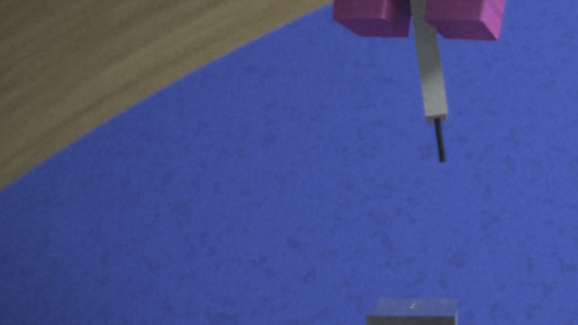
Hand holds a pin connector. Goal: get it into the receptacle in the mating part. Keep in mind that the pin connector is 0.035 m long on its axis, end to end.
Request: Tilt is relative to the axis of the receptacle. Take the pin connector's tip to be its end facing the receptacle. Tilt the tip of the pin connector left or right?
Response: Left
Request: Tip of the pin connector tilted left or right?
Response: Right
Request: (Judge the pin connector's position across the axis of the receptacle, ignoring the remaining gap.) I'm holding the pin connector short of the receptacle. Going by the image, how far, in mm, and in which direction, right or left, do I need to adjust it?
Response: 4.6 mm, left
